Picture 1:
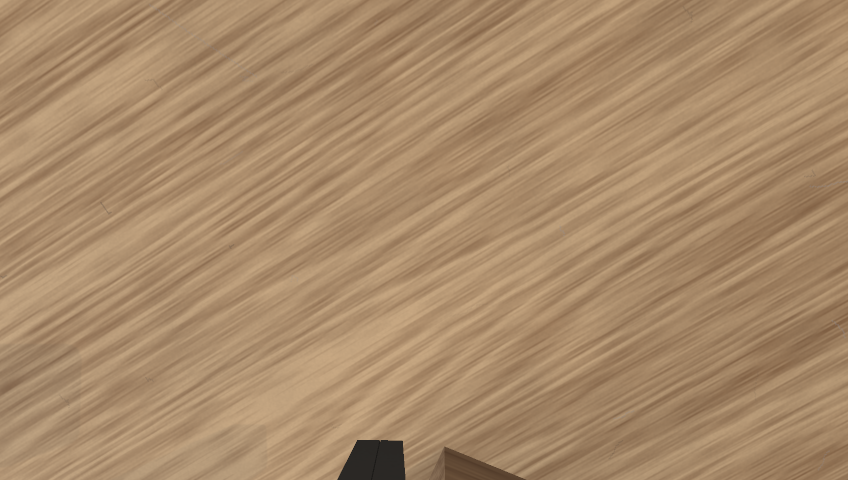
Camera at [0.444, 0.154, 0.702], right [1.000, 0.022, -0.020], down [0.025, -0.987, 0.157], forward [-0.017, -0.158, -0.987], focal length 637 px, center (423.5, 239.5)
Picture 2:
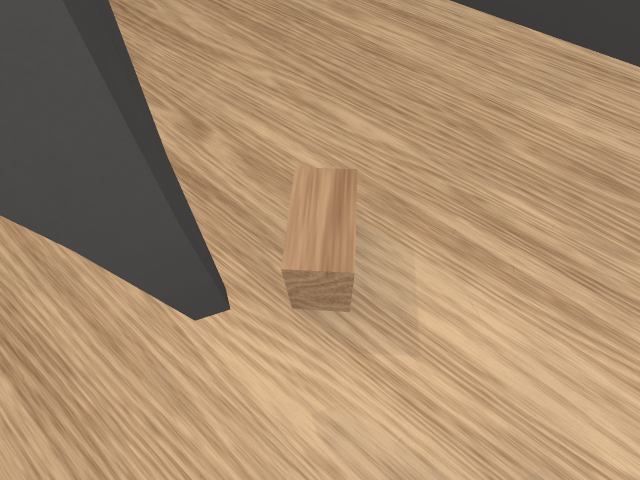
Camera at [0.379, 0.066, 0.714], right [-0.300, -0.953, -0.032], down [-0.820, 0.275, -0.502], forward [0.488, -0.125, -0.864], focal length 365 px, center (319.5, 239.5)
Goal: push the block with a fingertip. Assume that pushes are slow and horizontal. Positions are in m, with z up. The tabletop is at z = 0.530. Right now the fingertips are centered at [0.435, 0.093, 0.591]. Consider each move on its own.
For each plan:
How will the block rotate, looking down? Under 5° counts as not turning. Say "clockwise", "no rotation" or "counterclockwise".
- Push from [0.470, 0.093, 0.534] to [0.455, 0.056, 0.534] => counterclockwise
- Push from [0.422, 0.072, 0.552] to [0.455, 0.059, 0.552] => clockwise
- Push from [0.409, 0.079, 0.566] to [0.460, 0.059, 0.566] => clockwise
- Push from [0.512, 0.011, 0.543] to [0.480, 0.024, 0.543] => clockwise
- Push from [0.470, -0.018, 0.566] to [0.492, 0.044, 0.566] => counterclockwise
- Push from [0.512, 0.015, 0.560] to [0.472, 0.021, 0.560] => clockwise
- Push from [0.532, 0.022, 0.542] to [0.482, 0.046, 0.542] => counterclockwise
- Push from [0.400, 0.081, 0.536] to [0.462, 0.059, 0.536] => clockwise
